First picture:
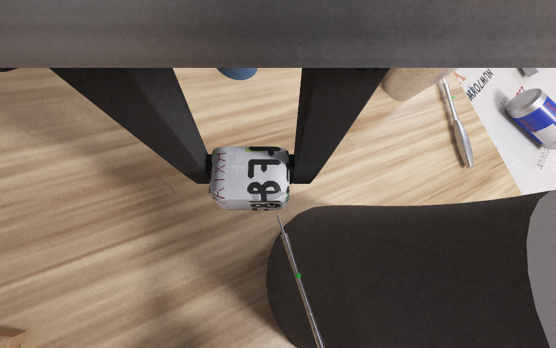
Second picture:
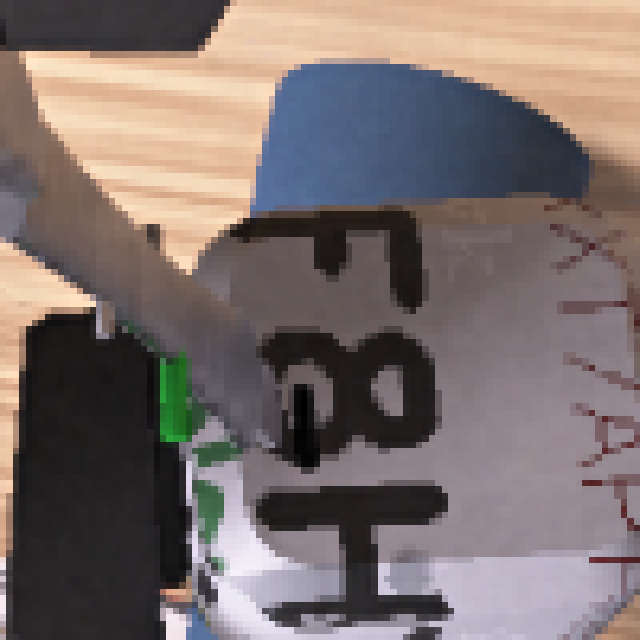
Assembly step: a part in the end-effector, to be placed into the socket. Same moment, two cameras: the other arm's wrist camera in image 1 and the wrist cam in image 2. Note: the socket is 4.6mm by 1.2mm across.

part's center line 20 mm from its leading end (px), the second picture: [164, 308]
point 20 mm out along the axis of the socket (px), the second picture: [342, 311]
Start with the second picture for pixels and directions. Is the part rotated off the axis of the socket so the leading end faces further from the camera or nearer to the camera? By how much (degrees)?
7° further
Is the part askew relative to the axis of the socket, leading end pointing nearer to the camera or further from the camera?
further
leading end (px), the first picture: [276, 213]
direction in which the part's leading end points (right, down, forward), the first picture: [-0.32, -0.90, 0.29]
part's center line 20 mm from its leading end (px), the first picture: [298, 277]
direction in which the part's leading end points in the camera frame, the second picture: [0.31, 0.35, 0.88]
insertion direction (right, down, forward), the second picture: [-0.01, 0.39, 0.92]
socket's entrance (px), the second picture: [305, 427]
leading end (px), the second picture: [277, 415]
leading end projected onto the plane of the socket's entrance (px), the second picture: [273, 429]
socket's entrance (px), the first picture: [271, 204]
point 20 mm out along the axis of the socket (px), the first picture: [271, 271]
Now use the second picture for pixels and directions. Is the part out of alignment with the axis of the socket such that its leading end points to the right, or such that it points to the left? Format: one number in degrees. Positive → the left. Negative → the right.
-17
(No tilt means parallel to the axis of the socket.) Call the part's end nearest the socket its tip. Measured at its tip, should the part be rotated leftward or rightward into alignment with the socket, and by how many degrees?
Leftward, 17°
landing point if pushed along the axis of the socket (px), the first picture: [276, 204]
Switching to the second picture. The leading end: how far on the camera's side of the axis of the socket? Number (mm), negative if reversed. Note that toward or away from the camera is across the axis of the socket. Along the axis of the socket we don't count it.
+1
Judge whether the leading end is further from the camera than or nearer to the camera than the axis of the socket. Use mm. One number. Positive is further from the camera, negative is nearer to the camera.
-1
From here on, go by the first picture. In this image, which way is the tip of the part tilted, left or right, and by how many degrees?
Left, 18 degrees
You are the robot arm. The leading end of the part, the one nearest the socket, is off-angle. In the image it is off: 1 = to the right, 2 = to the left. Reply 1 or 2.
2
